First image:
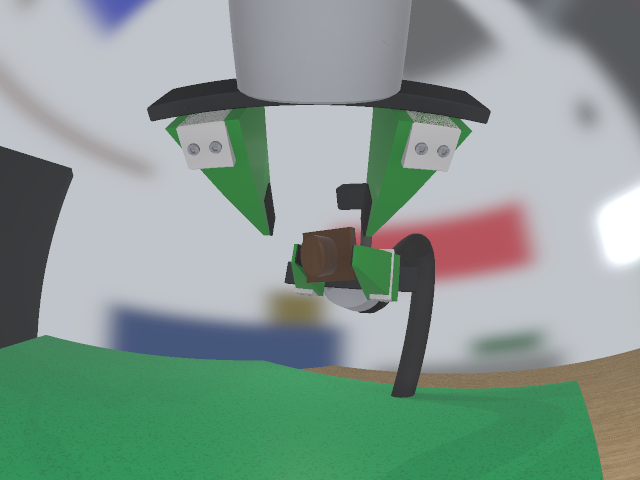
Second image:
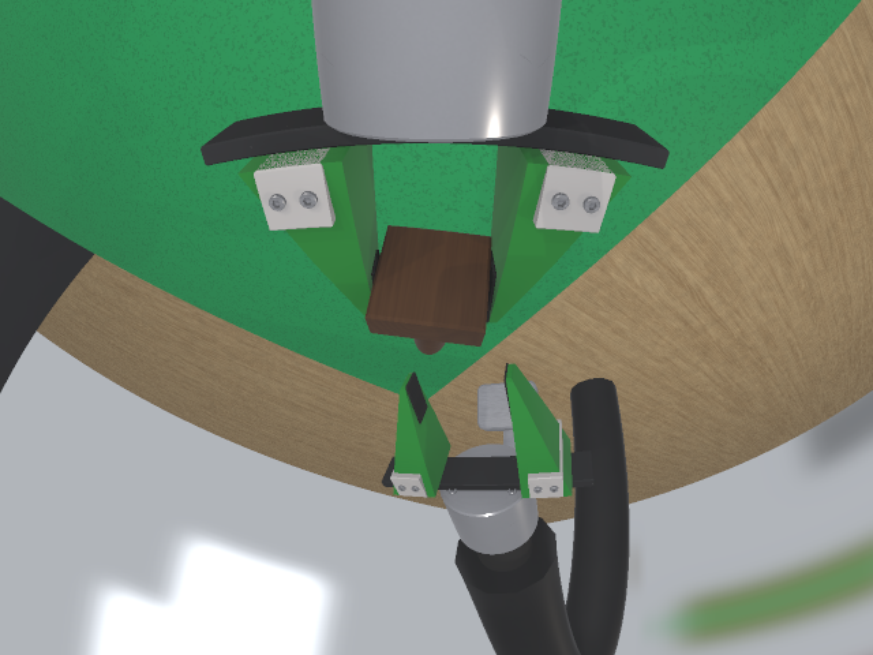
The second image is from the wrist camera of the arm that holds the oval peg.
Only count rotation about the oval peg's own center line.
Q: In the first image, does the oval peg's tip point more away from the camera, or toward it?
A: Toward
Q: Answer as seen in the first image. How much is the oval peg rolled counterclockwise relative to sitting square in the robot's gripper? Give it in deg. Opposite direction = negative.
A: 7
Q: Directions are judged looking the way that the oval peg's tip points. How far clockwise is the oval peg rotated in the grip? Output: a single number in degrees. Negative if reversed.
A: 7
